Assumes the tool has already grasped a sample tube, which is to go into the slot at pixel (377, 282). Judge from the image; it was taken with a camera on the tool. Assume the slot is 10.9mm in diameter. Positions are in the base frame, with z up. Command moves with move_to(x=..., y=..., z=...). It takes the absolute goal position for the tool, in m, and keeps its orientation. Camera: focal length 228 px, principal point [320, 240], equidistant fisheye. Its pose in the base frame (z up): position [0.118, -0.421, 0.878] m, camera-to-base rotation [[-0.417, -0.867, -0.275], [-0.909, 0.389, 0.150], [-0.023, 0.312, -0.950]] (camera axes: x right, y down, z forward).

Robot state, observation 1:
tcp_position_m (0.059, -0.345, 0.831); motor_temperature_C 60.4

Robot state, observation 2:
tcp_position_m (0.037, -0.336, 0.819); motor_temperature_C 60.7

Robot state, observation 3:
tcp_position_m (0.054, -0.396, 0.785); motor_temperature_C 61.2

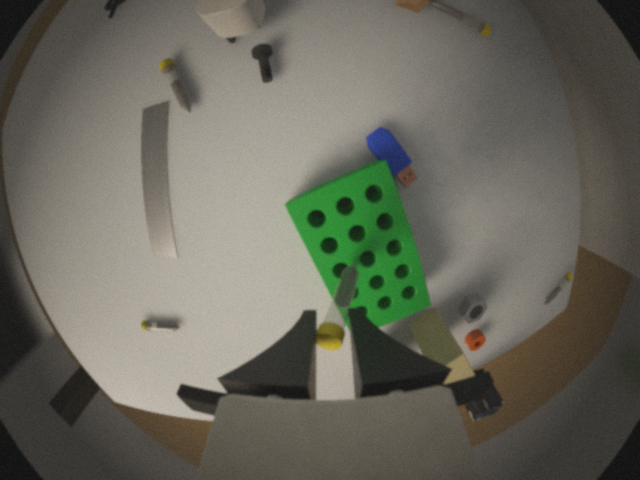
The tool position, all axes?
(0.054, -0.396, 0.785)

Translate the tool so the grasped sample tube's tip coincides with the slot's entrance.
move_to(x=0.035, y=-0.406, z=0.784)

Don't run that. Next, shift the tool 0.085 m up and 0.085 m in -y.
move_to(x=0.054, y=-0.481, z=0.870)

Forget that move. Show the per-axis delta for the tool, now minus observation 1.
(-0.005, -0.051, -0.046)
